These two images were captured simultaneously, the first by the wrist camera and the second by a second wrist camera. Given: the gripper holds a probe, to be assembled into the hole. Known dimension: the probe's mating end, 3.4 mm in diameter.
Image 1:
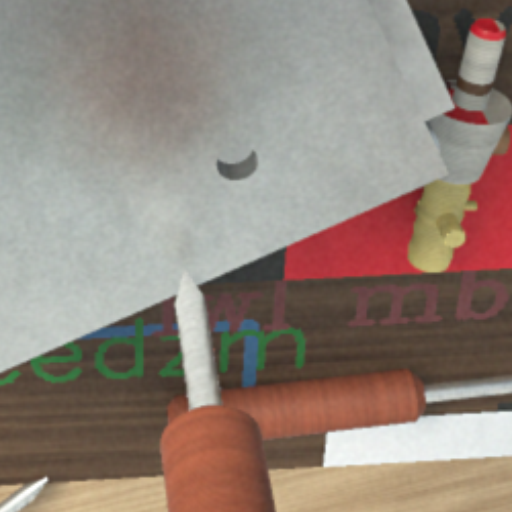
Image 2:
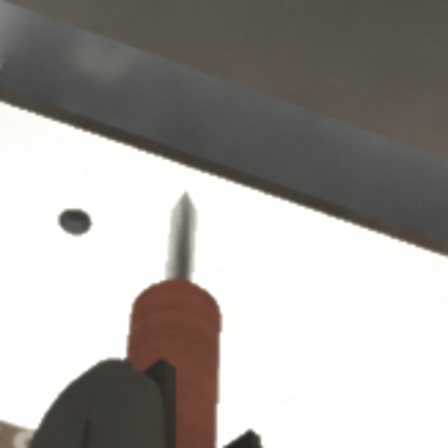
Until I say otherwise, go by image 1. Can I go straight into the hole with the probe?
Not yet. Tilt the probe's tail end 2.6° towards the camera, pivoting on its tip. Move the probe 8.2 mm right and 13.1 mm towards the camera. Then guide it straight in.
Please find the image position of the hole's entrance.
[237, 163]
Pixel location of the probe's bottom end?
[185, 272]
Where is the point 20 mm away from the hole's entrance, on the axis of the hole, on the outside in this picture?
[267, 279]
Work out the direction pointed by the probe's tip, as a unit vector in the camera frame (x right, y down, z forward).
[-0.05, -0.59, 0.80]
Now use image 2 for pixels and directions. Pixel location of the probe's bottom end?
[186, 190]
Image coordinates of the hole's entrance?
[75, 221]
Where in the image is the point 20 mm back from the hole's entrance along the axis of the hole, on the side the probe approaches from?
[49, 321]
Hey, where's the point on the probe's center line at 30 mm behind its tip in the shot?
[173, 344]
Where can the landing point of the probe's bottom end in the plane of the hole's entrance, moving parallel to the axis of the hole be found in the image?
[186, 187]
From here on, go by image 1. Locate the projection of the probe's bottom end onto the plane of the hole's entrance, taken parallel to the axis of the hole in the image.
[185, 269]
